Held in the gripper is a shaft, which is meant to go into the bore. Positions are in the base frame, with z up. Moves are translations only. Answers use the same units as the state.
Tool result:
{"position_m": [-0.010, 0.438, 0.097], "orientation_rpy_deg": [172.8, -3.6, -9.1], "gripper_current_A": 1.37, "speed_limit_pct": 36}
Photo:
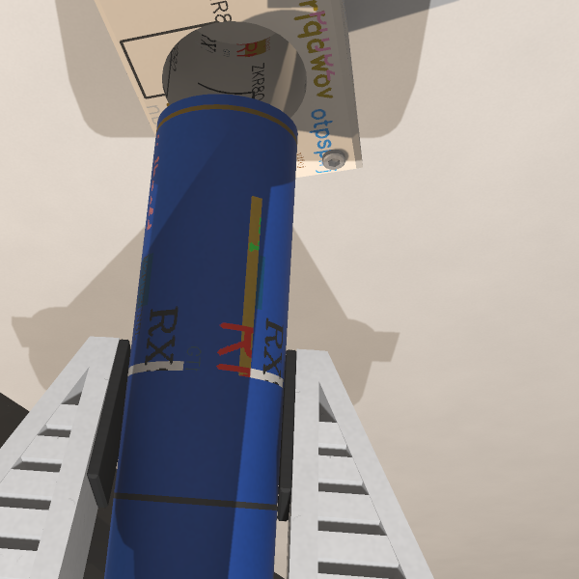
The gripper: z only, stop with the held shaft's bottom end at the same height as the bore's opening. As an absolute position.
[-0.010, 0.438, 0.084]

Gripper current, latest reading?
1.37 A
